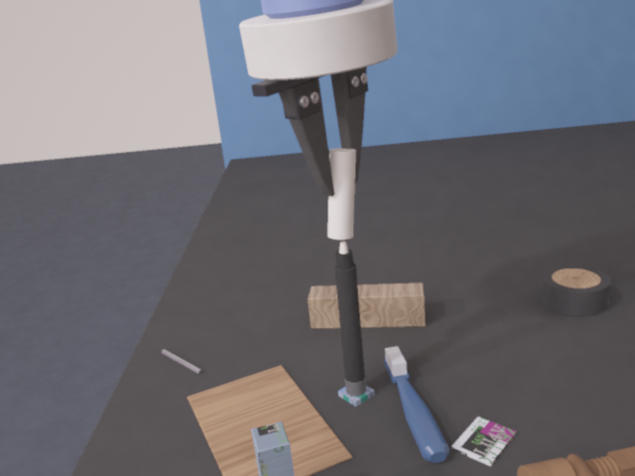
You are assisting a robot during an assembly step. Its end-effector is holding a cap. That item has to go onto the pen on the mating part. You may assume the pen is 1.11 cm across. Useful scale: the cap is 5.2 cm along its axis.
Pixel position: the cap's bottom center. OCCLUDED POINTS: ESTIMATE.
(340, 236)
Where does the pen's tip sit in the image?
(343, 242)
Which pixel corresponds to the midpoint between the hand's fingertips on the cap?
(340, 189)
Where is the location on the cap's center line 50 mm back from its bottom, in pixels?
(342, 153)
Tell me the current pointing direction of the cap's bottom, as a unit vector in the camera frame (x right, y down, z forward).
[-0.02, 0.97, 0.26]
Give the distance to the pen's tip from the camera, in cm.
36.6 cm
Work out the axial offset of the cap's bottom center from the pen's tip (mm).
2 mm
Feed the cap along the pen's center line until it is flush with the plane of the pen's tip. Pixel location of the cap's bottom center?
(340, 239)
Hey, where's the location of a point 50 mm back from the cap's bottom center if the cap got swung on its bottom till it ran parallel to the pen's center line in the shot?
(333, 155)
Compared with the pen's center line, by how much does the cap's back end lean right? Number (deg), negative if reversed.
6
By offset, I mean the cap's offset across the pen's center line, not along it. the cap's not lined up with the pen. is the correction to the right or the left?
to the right
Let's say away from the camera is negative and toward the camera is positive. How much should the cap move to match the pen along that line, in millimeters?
+4 mm
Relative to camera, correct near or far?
Near
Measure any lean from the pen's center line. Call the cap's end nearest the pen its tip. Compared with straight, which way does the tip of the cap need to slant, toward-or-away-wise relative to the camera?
Away from the camera
